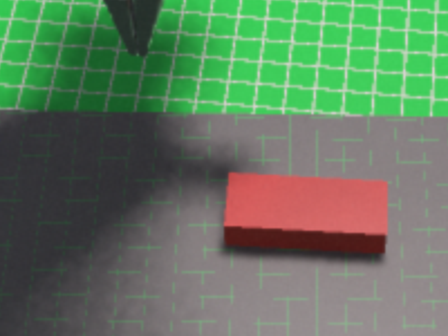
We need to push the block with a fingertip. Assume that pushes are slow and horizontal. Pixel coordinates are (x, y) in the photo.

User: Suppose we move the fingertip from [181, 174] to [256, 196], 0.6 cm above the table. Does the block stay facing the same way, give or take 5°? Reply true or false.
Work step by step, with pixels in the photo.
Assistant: In the photo, it goes mostly right.
The center of mass is at [306, 212].
The push's line passes through the center of mass.
Pushing right, through the center of mass, slides it with almost no turn.
Answer: true
